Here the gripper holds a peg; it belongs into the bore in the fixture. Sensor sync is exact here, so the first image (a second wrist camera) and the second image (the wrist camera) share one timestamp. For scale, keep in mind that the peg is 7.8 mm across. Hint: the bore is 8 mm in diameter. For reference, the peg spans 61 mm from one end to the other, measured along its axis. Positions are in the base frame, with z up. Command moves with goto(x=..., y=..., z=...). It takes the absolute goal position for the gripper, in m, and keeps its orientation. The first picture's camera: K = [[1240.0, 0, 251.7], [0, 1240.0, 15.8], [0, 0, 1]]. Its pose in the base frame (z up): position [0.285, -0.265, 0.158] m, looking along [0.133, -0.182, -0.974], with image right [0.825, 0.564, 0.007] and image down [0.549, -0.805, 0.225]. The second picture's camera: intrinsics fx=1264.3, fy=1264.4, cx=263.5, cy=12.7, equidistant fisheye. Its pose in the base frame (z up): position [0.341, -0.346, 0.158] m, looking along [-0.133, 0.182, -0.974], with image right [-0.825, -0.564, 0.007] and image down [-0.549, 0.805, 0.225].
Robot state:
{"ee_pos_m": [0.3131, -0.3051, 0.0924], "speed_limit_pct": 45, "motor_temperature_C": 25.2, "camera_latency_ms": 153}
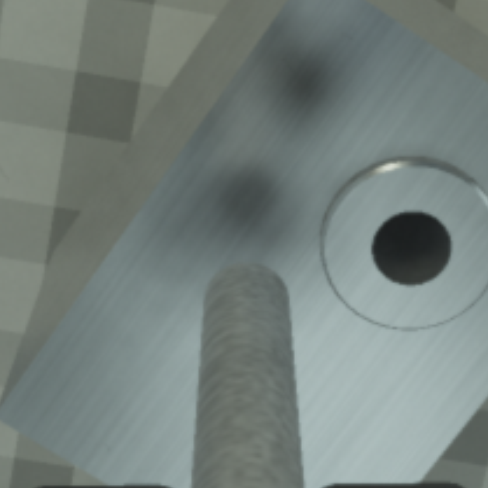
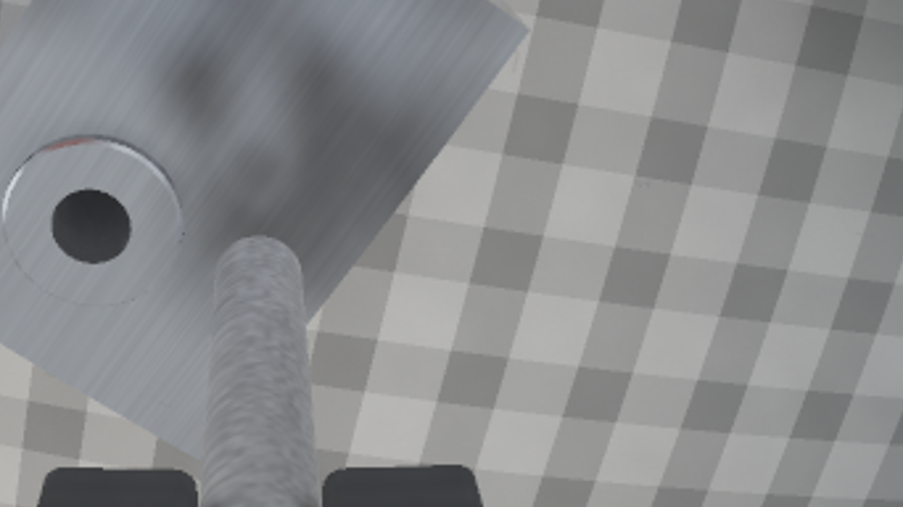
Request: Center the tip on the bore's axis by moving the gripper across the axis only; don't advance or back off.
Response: goto(x=0.3266, y=-0.2957, z=0.0924)
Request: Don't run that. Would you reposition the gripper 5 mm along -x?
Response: goto(x=0.3081, y=-0.3051, z=0.0924)
